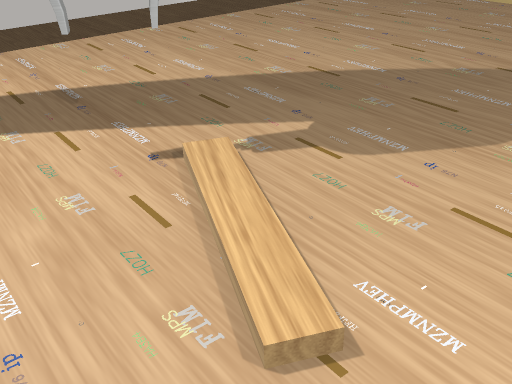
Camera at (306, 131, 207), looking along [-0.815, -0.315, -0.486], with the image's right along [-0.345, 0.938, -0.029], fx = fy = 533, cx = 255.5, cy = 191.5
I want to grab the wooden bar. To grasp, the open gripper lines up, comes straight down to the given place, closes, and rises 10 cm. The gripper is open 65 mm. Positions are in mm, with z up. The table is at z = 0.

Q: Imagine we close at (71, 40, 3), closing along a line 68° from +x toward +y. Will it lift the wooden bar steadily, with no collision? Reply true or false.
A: false
